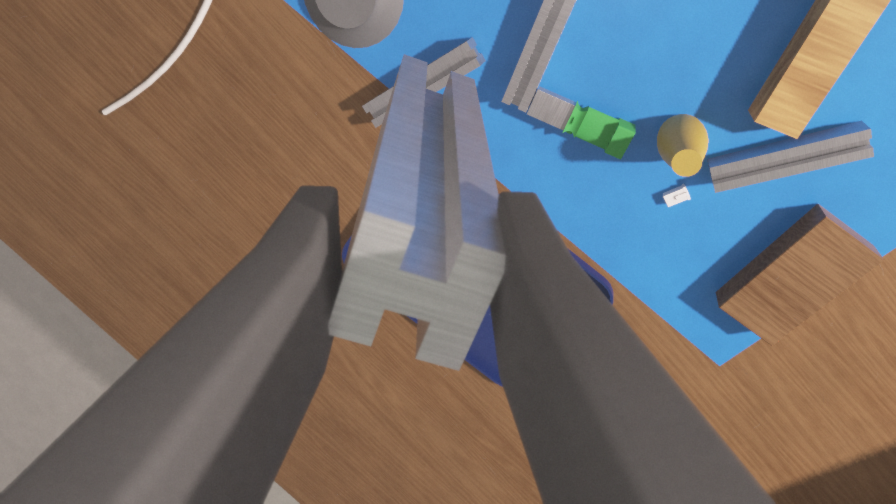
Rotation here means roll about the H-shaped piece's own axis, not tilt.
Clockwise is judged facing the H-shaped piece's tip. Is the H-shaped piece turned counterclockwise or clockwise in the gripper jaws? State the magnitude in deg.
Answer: Counterclockwise, 17 degrees

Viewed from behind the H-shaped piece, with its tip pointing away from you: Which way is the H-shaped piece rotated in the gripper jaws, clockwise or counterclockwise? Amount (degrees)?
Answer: Clockwise, 17 degrees

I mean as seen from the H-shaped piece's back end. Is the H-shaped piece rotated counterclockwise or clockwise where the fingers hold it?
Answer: Clockwise
